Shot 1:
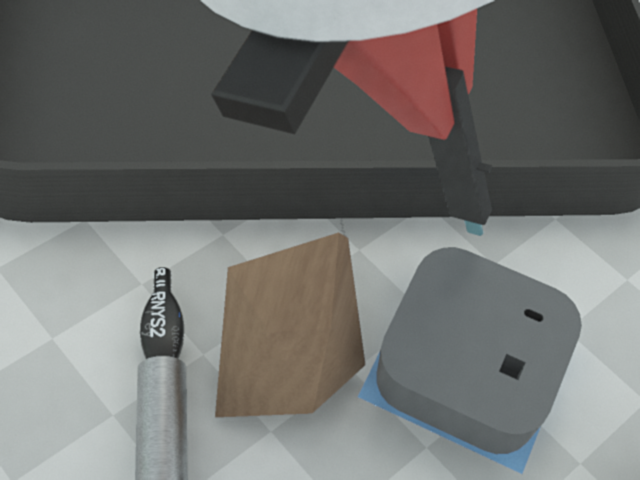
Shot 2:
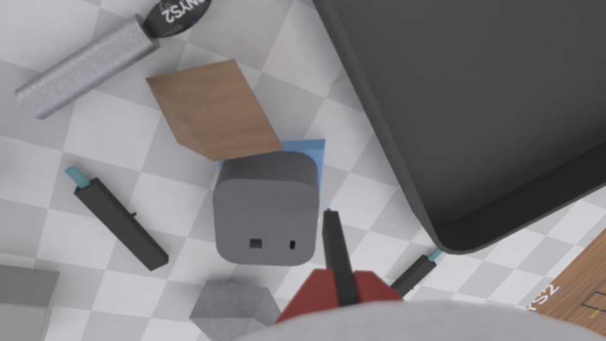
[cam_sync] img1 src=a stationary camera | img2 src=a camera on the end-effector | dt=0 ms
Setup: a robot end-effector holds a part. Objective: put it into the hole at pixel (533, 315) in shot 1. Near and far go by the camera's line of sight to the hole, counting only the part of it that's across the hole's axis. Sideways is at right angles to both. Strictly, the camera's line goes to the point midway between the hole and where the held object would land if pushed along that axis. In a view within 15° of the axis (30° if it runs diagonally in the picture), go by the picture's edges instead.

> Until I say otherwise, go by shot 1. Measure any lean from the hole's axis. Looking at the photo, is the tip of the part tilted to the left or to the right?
To the right.
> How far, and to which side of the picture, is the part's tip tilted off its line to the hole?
16.5° to the right
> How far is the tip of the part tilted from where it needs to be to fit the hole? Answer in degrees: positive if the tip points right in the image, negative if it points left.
+16.5°
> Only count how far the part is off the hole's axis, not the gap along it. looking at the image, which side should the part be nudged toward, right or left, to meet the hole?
right
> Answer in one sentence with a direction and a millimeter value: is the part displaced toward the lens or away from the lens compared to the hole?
It is displaced 12 mm away from the lens.
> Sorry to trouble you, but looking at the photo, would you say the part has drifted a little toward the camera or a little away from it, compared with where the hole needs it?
away
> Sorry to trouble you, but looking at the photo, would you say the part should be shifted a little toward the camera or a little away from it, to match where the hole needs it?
toward
